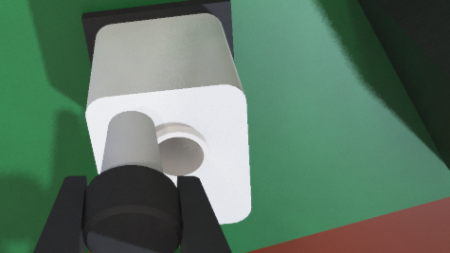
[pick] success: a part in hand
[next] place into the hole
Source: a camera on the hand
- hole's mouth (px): [178, 156]
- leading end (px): [131, 128]
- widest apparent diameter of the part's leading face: 47 px
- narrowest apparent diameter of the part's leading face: 34 px
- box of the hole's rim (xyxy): [152, 136, 204, 176]
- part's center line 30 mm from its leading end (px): [132, 235]
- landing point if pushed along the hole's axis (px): [131, 103]
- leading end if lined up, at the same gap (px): [181, 183]
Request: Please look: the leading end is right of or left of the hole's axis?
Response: left
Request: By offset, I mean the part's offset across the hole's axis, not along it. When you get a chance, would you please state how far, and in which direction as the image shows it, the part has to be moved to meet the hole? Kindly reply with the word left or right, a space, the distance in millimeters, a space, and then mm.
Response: right 12 mm
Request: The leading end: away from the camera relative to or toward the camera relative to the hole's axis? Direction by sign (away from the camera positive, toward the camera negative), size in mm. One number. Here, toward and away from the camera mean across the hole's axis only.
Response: -20
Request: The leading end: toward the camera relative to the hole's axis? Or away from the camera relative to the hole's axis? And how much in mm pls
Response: toward, 20 mm
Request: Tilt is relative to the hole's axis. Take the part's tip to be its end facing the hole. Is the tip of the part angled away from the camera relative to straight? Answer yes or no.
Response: no
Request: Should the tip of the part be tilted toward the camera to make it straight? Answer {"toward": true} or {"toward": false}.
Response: {"toward": false}
